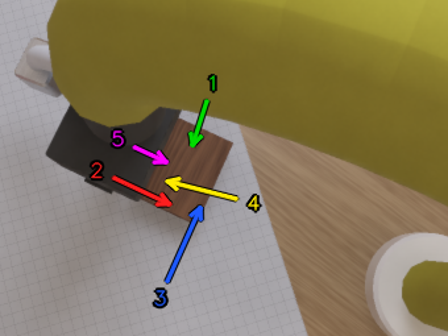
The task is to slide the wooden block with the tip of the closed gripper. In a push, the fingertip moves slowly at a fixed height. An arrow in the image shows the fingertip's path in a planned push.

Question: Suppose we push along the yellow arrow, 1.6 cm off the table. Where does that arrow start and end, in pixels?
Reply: From (236, 198) to (167, 181)

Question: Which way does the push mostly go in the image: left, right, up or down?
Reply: left

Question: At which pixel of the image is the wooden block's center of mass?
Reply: (184, 171)

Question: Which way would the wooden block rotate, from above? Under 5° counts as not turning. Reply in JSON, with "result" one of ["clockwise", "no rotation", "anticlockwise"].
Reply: {"result": "clockwise"}
